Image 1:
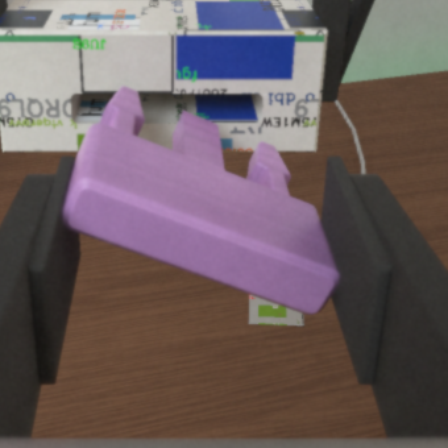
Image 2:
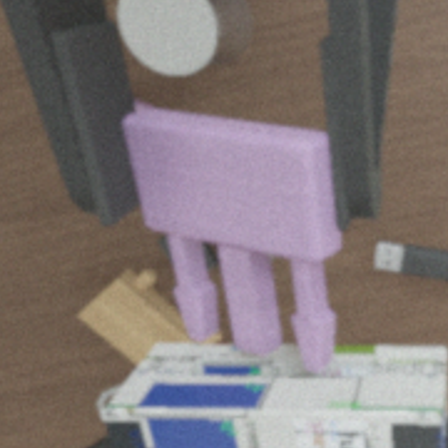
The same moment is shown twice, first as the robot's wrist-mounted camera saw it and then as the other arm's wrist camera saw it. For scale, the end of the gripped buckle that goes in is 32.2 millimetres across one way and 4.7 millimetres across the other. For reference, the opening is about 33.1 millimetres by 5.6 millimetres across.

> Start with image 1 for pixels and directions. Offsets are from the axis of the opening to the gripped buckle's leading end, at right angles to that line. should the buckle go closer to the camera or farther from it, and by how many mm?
closer to the camera, 2.8 mm
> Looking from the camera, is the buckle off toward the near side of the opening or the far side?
Far side
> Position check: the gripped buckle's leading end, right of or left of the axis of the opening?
Right
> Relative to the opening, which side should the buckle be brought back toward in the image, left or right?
Left
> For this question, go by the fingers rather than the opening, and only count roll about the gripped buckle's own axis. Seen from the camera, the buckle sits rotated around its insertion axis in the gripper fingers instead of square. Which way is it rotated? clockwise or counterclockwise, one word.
clockwise
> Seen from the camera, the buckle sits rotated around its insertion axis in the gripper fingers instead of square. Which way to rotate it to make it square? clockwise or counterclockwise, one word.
counterclockwise
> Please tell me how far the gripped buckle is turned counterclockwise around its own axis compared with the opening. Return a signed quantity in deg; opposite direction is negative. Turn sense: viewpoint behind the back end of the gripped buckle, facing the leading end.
-23.1
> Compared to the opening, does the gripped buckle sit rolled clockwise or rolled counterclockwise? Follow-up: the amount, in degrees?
Clockwise, 23.1°
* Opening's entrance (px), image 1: (166,108)
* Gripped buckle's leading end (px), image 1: (195,128)
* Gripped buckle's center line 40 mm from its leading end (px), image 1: (203,250)
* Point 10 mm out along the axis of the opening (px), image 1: (166,131)
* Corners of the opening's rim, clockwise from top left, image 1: (70,93), (263,93), (261,123), (72,123)
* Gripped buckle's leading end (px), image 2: (259,348)
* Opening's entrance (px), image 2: (284,367)
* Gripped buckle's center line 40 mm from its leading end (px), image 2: (224,128)
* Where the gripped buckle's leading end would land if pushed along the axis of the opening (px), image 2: (261,359)
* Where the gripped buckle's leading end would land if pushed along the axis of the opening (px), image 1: (194,123)
